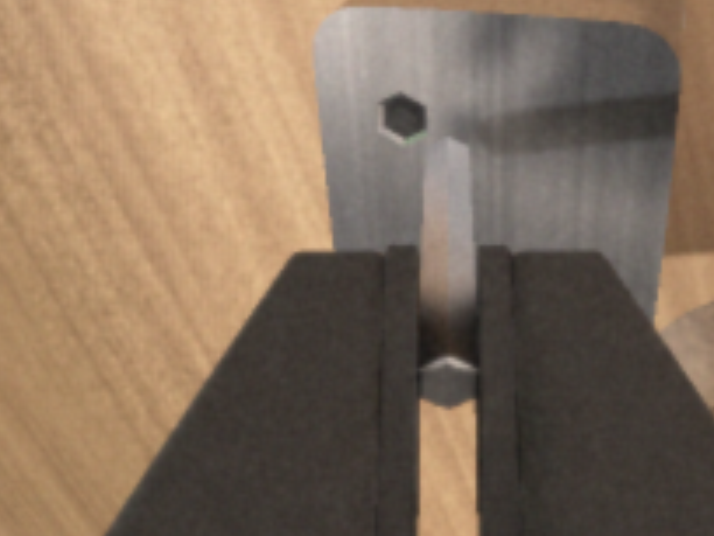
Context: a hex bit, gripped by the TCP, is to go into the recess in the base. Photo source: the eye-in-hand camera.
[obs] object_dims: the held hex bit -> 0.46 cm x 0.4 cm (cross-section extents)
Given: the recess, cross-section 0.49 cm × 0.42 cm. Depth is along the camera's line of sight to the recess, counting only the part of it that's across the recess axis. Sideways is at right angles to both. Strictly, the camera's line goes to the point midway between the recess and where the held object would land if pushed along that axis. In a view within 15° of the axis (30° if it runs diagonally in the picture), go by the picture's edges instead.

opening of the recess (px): [402, 119]
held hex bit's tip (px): [447, 156]
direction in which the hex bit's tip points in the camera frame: [0.00, -0.56, 0.83]
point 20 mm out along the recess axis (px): [333, 227]
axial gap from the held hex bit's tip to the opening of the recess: 3.1 mm
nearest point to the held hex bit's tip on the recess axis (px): [393, 133]
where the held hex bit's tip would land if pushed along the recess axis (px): [454, 141]
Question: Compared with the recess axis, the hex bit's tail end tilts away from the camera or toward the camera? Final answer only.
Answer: toward
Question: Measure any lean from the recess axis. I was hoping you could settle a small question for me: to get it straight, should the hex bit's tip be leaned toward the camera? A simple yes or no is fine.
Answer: Yes
